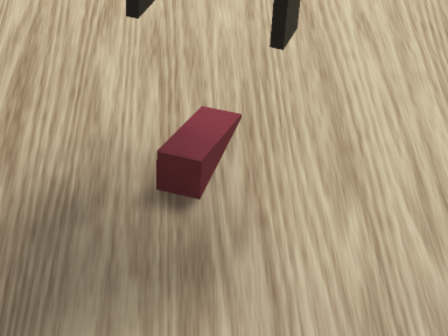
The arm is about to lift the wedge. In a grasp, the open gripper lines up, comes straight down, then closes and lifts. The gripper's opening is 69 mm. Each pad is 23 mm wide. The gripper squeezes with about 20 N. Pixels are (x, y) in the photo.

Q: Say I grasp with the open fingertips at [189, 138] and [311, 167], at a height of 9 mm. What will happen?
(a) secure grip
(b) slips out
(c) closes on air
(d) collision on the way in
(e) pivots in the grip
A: d
